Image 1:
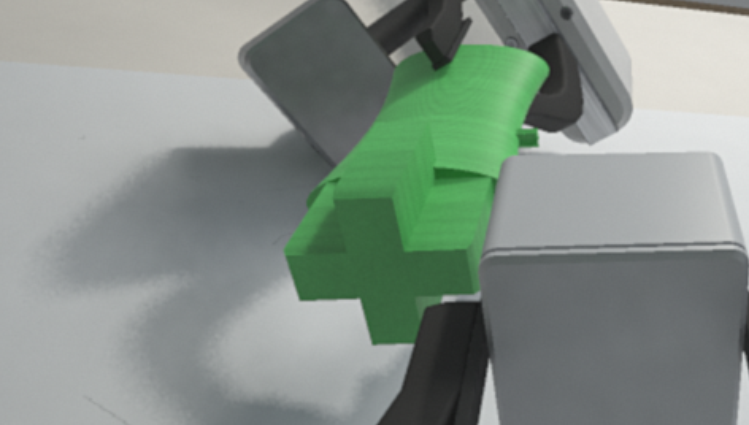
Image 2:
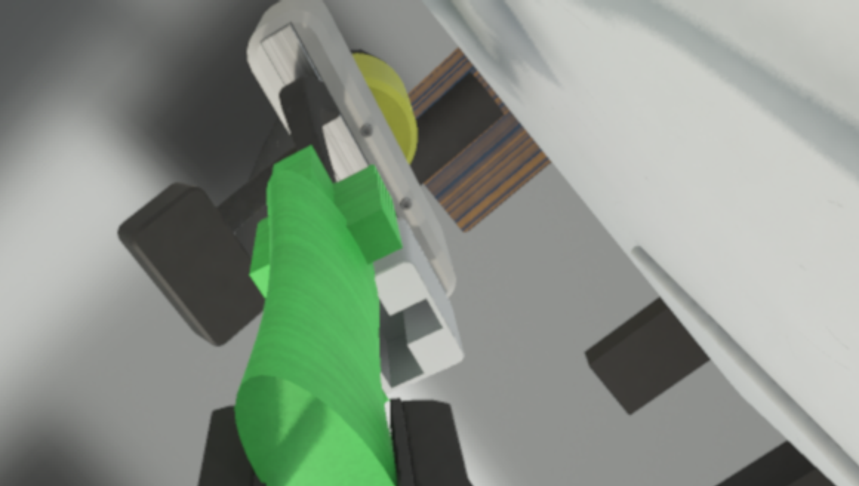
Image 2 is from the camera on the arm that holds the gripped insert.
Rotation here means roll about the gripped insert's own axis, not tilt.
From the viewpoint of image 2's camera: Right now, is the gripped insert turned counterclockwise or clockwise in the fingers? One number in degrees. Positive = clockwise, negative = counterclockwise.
-27
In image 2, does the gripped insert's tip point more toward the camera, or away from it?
Away
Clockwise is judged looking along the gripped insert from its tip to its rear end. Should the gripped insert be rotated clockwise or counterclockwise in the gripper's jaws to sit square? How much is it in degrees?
27° counterclockwise
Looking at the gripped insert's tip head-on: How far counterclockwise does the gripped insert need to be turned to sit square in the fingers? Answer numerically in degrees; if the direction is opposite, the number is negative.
27
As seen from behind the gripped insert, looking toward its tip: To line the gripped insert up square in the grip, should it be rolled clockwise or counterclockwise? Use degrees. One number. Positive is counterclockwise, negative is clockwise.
-27
